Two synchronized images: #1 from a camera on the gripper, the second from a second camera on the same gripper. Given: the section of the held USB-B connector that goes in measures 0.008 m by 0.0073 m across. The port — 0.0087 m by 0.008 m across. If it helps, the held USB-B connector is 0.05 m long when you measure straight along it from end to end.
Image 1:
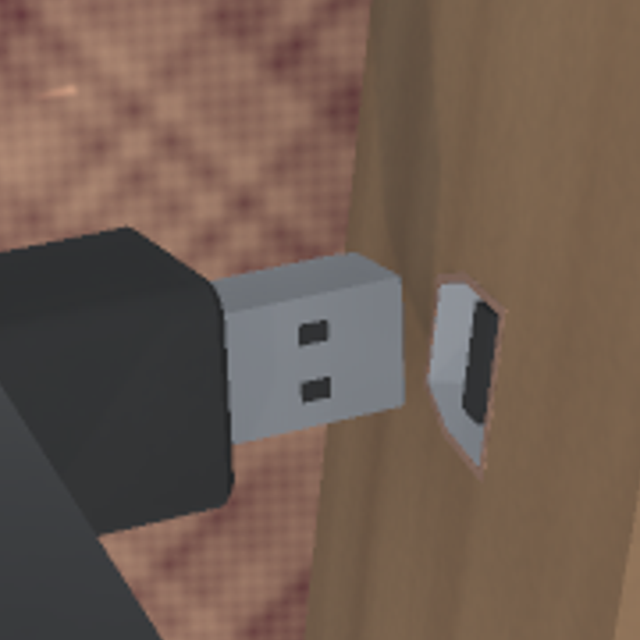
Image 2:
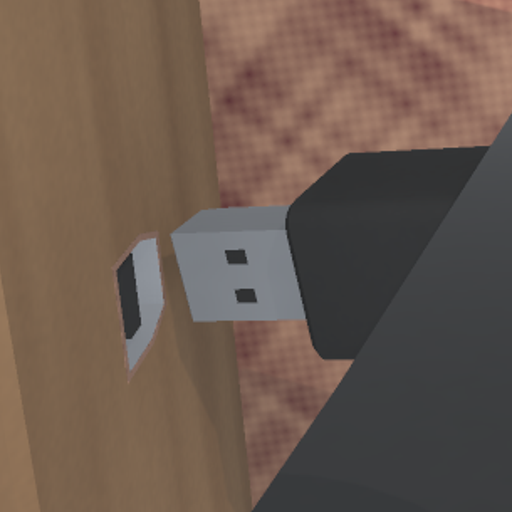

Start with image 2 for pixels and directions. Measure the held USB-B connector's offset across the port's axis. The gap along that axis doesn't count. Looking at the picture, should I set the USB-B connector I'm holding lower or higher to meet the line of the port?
lower

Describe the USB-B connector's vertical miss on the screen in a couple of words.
Too far up

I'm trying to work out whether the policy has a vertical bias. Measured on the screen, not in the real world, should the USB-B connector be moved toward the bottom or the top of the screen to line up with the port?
Bottom

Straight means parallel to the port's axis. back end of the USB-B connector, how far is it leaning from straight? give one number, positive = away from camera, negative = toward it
-17°

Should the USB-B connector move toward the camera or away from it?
toward

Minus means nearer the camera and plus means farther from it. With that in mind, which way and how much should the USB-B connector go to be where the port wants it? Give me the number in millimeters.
-5.5 mm

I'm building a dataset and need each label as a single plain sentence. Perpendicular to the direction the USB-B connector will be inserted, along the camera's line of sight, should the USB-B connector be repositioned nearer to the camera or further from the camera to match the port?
It should be repositioned nearer to the camera.
